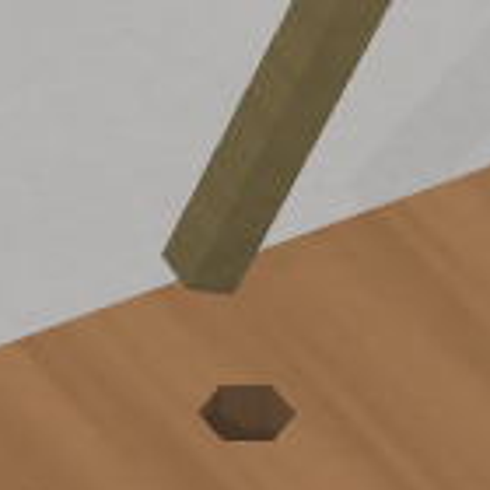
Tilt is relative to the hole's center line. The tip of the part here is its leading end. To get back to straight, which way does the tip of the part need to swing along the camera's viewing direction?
Toward the camera
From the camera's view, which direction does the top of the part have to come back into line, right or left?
Left
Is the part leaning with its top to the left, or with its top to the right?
Top to the right
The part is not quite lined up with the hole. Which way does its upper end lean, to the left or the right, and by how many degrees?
To the right, 16°
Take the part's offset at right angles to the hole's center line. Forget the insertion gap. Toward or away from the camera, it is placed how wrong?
Too far away from the camera
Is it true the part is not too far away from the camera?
No
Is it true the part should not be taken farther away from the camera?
Yes
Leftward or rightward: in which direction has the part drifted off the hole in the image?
Leftward
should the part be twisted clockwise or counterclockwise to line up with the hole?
clockwise
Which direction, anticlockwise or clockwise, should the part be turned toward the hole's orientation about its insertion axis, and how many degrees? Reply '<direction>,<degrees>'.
clockwise,7
